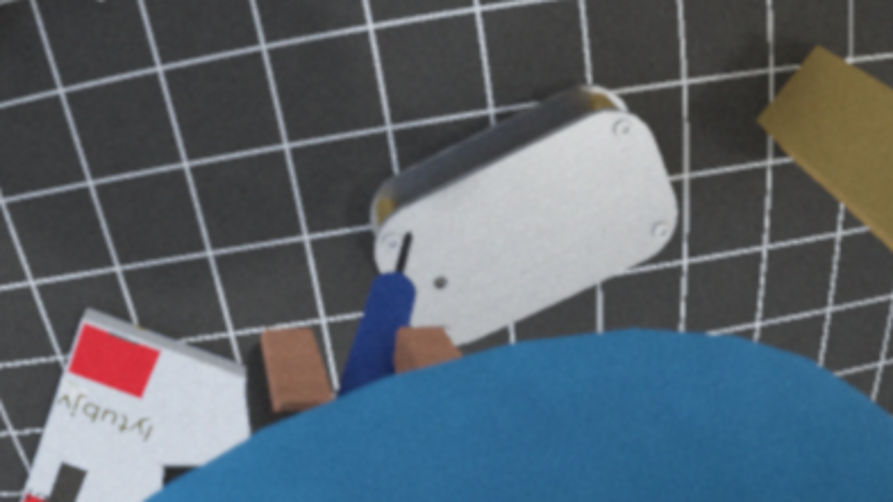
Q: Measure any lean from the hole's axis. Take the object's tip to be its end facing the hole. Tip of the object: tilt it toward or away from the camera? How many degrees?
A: Toward, 4°
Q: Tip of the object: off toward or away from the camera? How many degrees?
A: Away, 4°
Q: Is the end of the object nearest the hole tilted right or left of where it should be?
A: right
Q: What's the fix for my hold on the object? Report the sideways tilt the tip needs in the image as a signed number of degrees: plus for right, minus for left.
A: -11°
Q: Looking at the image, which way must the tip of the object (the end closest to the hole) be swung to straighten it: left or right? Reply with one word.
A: left
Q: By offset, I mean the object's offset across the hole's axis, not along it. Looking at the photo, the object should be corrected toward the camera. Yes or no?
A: No
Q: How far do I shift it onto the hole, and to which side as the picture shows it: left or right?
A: 3.8 mm to the right
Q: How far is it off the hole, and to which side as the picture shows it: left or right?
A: 3.8 mm to the left
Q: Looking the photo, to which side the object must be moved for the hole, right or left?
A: Right
